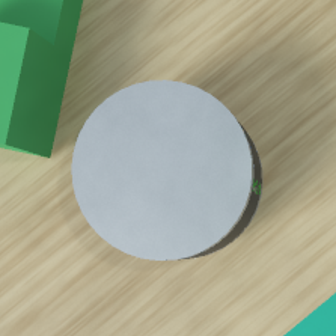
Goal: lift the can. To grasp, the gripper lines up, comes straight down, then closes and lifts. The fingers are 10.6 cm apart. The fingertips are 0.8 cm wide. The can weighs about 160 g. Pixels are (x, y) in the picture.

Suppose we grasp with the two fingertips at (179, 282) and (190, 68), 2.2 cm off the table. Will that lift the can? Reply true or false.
true
